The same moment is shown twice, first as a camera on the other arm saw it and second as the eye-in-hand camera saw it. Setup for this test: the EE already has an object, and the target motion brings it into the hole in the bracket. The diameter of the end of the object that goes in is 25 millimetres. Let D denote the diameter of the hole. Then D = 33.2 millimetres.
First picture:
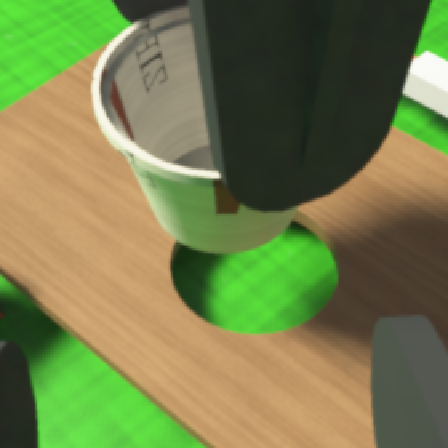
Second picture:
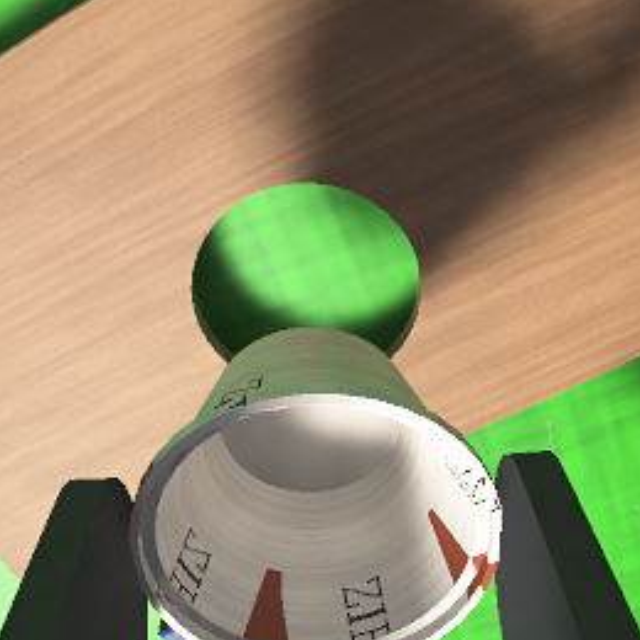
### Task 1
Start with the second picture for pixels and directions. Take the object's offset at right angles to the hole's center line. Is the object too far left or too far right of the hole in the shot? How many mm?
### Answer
Right, 0.9 mm
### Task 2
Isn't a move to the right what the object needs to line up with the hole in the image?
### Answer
No
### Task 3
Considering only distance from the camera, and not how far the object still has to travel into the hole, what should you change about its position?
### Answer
Move it closer to the camera
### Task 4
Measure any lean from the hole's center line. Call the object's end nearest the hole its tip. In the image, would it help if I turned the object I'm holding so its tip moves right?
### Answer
Yes
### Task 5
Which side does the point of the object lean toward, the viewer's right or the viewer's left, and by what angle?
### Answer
The viewer's left, 2°
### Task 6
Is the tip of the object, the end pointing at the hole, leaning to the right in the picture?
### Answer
No
